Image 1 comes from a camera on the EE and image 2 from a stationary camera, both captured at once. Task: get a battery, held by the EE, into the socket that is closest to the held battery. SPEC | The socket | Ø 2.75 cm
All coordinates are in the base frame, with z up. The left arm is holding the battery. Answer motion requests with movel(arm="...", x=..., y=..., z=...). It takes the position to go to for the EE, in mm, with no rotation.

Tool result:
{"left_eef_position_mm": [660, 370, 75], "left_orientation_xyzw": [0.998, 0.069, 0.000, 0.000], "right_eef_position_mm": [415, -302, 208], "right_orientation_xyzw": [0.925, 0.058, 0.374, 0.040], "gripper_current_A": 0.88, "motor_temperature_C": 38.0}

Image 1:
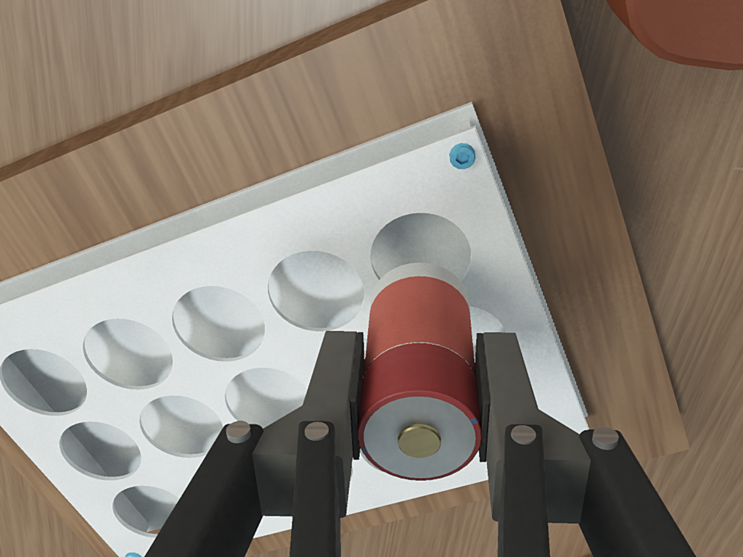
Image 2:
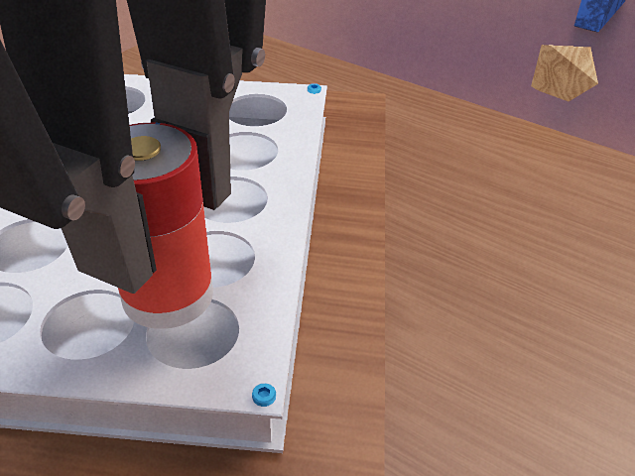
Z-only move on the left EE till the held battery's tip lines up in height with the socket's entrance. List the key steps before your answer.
Now at [660, 370, 75]
Move by [0, 0, -12]
x: 660 + 0 = 660
y: 370 + 0 = 370
z: 75 - 12 = 63
So: movel(arm="left", x=660, y=370, z=63)
